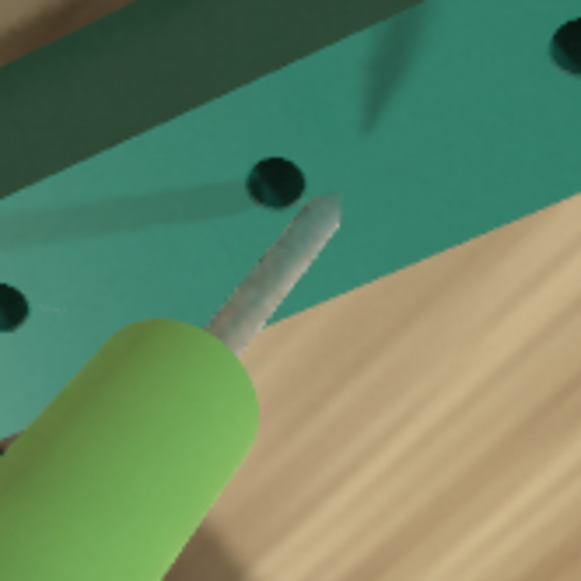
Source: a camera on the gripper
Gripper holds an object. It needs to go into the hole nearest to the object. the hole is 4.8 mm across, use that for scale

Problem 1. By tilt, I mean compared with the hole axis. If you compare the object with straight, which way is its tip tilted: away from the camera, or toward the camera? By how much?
Away from the camera, 9 degrees
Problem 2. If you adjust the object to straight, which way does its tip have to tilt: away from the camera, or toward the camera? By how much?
Toward the camera, 9 degrees
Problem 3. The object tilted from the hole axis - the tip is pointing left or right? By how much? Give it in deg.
16 deg right
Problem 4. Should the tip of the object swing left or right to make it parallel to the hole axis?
left
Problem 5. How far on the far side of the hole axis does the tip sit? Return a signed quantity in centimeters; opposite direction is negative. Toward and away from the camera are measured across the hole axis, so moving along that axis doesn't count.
-0.1
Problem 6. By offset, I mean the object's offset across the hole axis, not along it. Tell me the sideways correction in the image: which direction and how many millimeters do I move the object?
Left, 5 mm
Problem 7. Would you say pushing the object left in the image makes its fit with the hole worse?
No
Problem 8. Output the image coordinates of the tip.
(338, 194)
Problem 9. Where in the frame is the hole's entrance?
(276, 184)
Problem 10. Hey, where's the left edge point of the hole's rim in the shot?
(248, 182)
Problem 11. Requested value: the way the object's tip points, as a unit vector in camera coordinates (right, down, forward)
[0.26, -0.52, 0.81]
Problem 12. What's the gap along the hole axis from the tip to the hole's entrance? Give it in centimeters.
0.3 cm
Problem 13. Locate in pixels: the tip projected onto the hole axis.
(275, 204)
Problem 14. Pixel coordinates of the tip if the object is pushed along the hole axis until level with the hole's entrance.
(339, 174)
